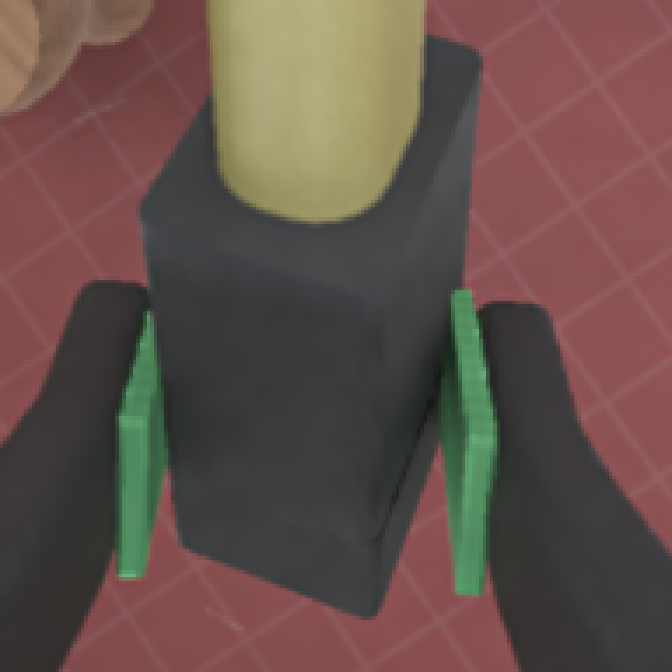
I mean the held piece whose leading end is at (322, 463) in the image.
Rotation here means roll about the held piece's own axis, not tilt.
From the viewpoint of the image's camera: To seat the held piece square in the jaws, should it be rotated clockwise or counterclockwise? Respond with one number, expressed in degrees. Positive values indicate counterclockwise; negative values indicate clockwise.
+19

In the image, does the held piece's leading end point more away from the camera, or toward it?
away

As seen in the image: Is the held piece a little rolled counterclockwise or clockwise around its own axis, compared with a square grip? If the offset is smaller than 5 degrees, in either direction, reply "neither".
clockwise

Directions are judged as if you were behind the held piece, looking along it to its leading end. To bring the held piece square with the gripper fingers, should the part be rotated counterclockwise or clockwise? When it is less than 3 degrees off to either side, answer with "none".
counterclockwise
